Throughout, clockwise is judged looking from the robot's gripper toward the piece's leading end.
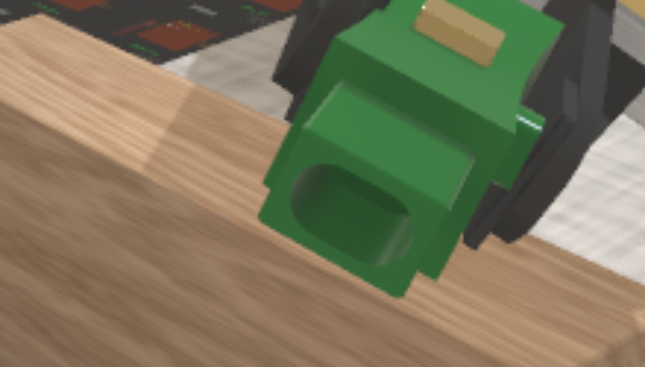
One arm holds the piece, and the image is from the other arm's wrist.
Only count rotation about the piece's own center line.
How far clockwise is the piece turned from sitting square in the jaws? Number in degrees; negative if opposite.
9
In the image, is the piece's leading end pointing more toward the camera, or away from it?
Toward
